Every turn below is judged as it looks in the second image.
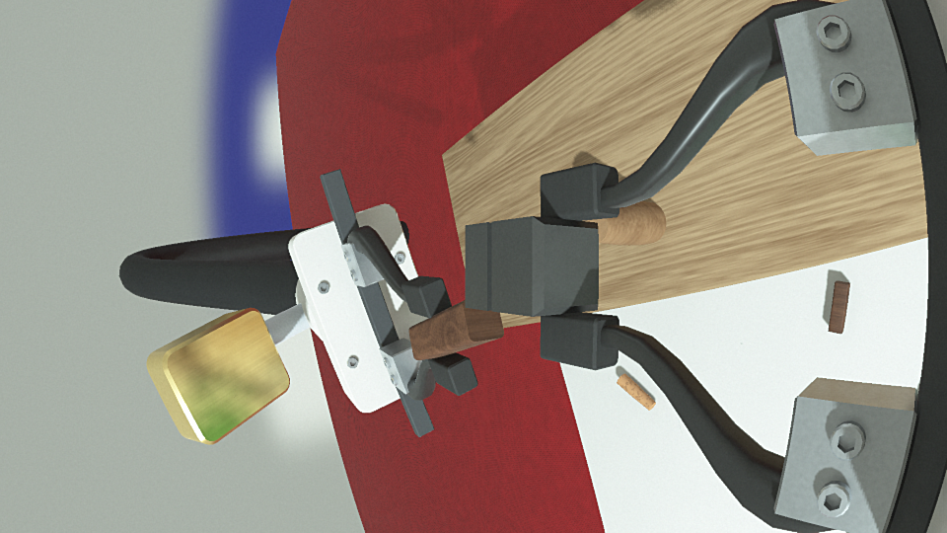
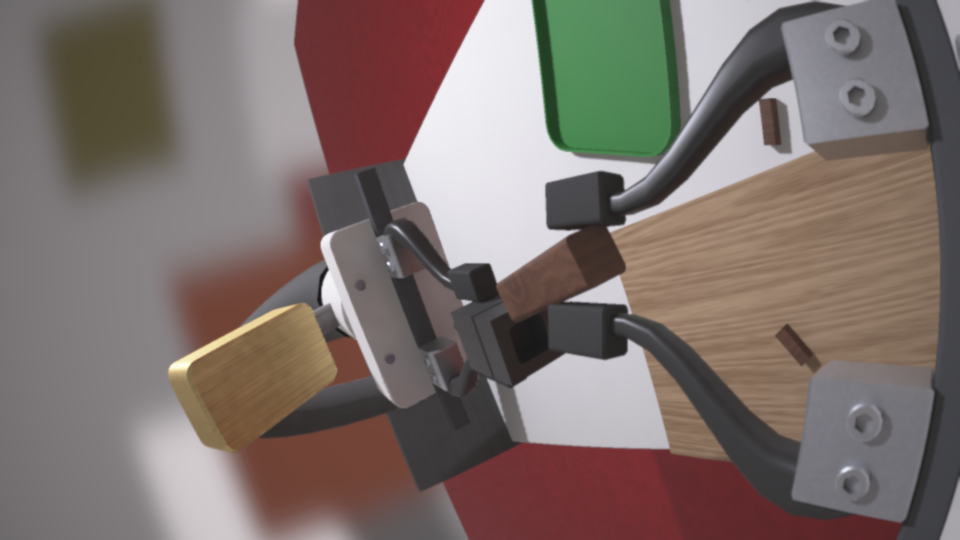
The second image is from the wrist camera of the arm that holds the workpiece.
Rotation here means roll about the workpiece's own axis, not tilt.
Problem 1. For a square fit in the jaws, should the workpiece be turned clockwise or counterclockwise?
Clockwise
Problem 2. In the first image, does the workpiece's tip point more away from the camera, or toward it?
Toward
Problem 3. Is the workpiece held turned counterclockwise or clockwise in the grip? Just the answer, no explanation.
Counterclockwise
